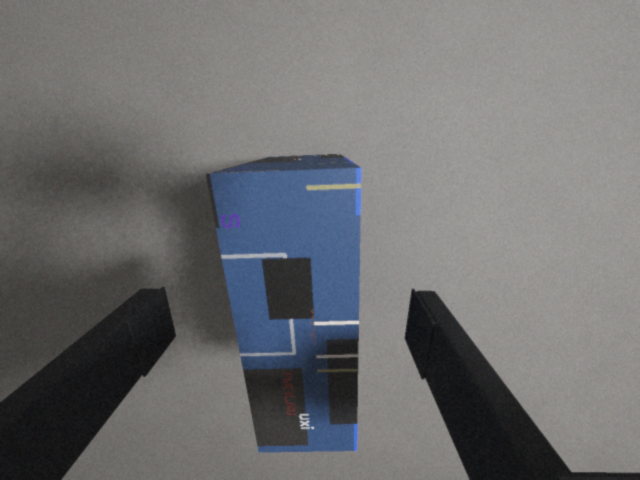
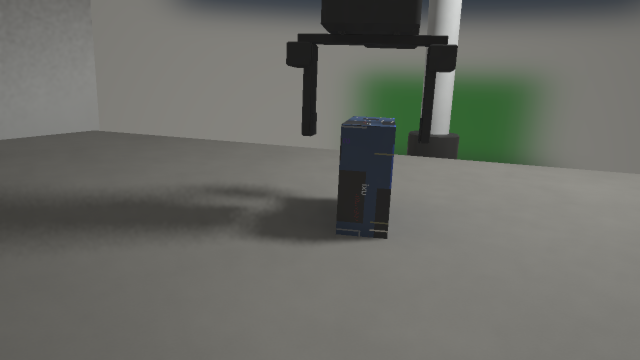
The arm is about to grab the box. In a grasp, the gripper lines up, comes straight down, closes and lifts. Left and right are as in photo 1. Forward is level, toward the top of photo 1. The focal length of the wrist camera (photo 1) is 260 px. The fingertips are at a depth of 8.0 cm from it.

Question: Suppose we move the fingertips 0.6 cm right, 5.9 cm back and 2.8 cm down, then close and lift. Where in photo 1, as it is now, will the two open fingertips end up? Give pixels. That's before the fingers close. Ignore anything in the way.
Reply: [238, 377] and [387, 378]

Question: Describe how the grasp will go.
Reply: The fingers miss it, and close on air.
